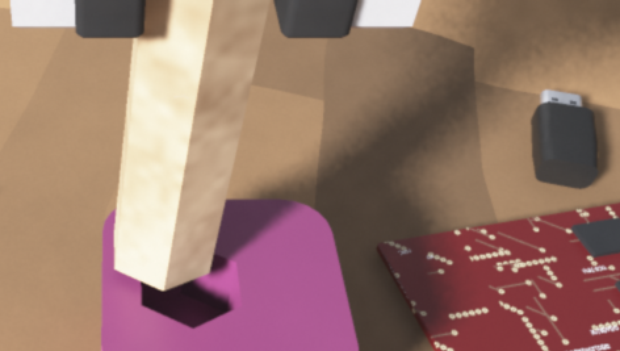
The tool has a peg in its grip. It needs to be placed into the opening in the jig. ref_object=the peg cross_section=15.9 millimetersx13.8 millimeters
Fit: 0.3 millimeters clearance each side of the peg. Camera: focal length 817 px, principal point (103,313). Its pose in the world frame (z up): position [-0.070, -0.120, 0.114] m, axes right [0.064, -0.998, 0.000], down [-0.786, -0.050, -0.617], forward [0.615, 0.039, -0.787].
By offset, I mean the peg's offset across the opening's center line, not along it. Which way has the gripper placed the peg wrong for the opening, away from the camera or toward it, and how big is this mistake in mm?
Away from the camera, 4.7 mm.
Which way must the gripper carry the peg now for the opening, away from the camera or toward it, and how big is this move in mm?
Toward the camera, 4.7 mm.
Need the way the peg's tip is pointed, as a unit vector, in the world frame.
[-0.08, 0.06, -0.99]
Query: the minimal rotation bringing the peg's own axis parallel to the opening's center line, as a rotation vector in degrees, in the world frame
[-3, -5, 0]
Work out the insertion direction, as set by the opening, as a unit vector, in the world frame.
[0.00, 0.00, -1.00]
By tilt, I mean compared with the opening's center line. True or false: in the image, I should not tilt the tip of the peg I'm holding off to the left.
True
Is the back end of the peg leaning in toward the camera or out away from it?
away
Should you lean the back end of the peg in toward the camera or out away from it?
toward
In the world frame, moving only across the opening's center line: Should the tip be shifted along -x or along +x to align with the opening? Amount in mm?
5.0 mm -x
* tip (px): (160,252)
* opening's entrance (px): (189,283)
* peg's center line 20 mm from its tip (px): (178,141)
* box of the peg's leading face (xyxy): [114, 219, 208, 288]
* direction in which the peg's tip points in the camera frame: [-0.06, 0.67, 0.74]
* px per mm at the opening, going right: 6.9
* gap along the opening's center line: 0.9 mm
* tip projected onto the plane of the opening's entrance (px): (160,256)
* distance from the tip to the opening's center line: 6.7 mm
